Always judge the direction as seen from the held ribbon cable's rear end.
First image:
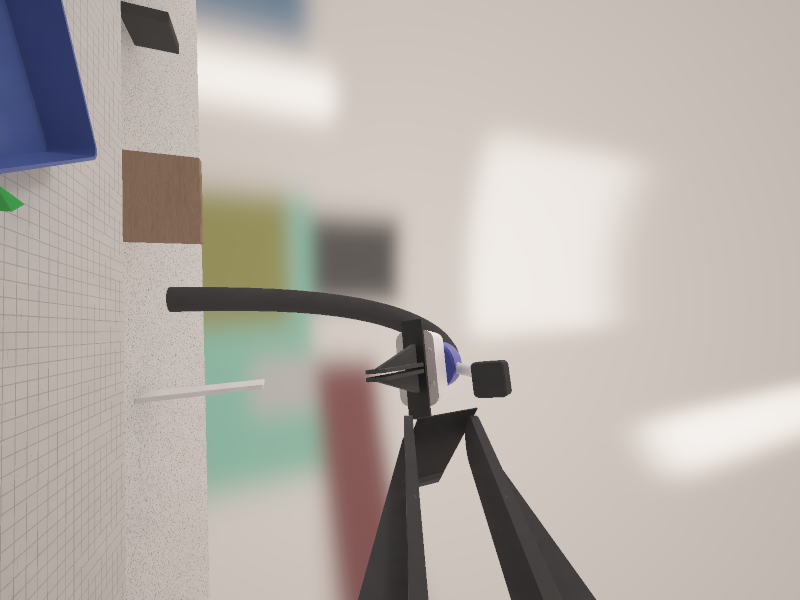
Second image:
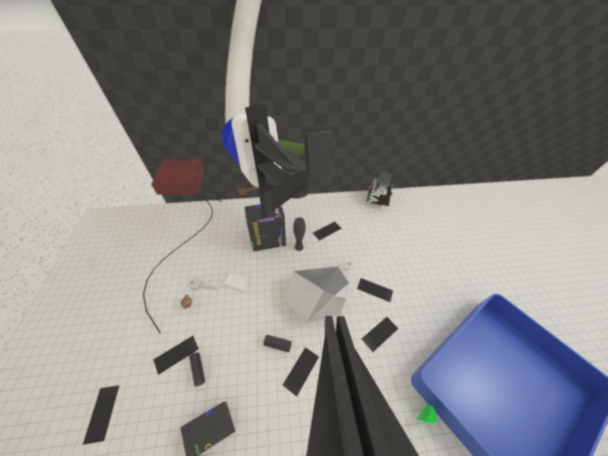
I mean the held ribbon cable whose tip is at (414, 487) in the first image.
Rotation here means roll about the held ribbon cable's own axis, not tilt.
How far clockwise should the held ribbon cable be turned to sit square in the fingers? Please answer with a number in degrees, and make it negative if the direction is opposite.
18
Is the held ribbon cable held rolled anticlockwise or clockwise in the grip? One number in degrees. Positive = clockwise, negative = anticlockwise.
-18
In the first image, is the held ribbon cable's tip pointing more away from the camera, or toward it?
Away
